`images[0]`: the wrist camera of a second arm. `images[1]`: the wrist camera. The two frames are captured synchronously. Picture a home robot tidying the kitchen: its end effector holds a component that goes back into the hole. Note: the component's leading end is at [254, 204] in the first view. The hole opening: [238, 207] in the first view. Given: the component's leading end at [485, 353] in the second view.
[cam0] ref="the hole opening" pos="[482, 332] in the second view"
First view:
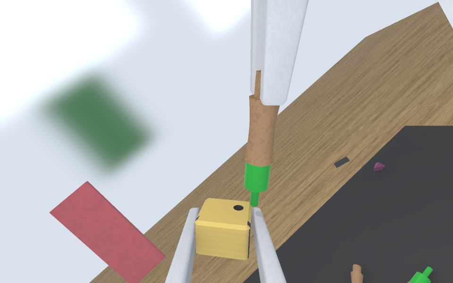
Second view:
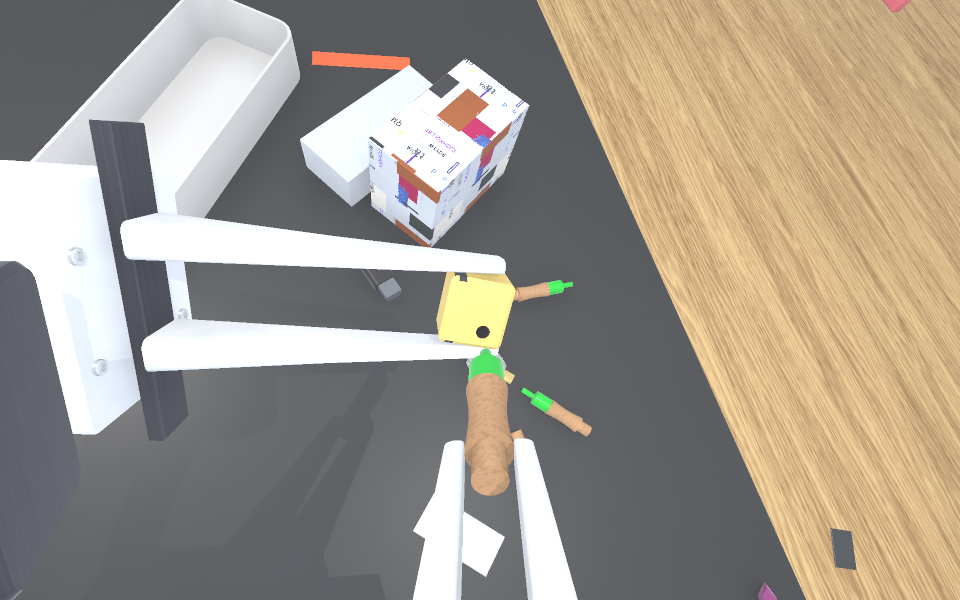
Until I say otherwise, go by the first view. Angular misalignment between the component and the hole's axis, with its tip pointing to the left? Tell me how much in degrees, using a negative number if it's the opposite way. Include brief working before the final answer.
Tip at [254, 204]
30 mm back along its center line: [260, 146]
If it were straight, that would be at [257, 143]
The difference has a component of 2.5 px to the right
At about 2.35 px/mm, that's 2.5 / 2.35 = 1.1 mm
Its rear end leans asin(1.1 / 30) = 2° that way, so its tip points to the left
=> 2

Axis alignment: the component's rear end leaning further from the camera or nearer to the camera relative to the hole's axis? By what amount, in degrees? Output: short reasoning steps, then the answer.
Tip at [254, 204]
30 mm back along its center line: [260, 146]
If it were straight, that would be at [257, 143]
The difference has a component of 2.5 px nearer to the camera
At about 0.64 px/mm, that's 2.5 / 0.64 = 3.9 mm
Its rear end leans asin(3.9 / 30) = 7° that way, so its tip points further from the camera
=> nearer, 7°

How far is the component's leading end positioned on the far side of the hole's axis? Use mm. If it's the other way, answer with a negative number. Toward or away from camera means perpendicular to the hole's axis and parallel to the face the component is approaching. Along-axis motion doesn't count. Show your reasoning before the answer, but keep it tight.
The first view: tip at [254, 204], hole at [238, 207]
The second view: tip at [485, 353], hole at [482, 332]
Let g be the gap along the axis, d the offset away from the first view's camera, and s the offset to the right in the first view
s ≈ 7.2 mm
In the first view it looks 1.9 mm out along the axis: 0.85 g + 0.53 d - 0.02 s = 1.9
In the second view it looks -1.6 mm across the axis (right is positive): 0.87 d - 0.48 s = -1.6
Solving: g = 1.1 mm, d = 2.1 mm
=> 2.1

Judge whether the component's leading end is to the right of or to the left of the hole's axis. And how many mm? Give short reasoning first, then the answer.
Tip at [254, 204], hole at [238, 207]
Gap along the axis ≈ 1.1 mm
Pushed straight in, it lands at [253, 206]
Its miss has a component of 15.4 px to the right
Scale that way ≈ 2.13 px/mm
Offset = 15.4 / 2.13 = 7.2 mm
=> right, 7.2 mm
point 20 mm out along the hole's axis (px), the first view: [239, 167]
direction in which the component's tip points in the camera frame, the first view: [-0.04, 0.92, 0.39]
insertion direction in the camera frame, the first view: [-0.01, 0.96, 0.26]
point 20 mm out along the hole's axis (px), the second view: [492, 359]
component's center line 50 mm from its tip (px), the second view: [489, 449]
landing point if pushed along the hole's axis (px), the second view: [485, 352]
